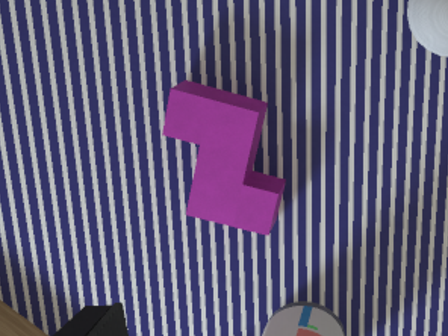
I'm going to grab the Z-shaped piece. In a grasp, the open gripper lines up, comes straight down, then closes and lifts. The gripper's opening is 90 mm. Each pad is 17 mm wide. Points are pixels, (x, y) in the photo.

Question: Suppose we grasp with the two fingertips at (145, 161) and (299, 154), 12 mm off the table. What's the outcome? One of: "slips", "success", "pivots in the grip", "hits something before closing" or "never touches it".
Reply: success
